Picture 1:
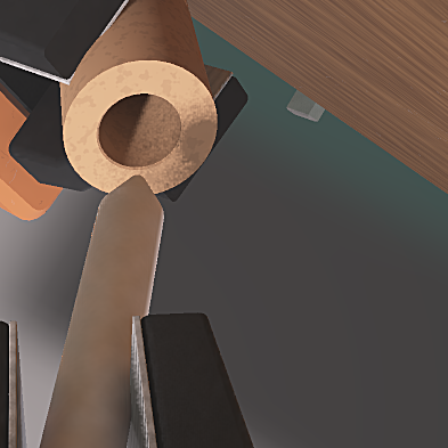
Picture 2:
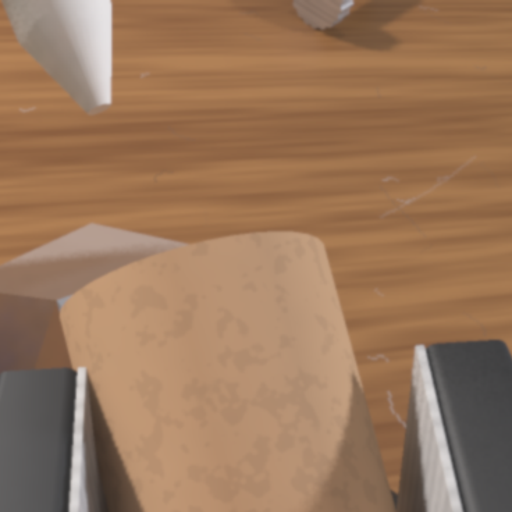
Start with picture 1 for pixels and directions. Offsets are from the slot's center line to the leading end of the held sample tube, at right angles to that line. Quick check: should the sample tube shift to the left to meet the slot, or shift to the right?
It should shift to the right.
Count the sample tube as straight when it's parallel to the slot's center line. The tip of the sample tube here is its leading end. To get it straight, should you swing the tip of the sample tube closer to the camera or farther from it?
closer
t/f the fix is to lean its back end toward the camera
false
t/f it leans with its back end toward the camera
true
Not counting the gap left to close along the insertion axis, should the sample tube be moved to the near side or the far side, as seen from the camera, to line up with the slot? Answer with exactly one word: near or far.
far
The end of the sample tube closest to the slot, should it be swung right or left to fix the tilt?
It should be swung left.
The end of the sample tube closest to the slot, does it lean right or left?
It leans right.
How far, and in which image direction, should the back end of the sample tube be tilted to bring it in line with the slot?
11.3° to the right
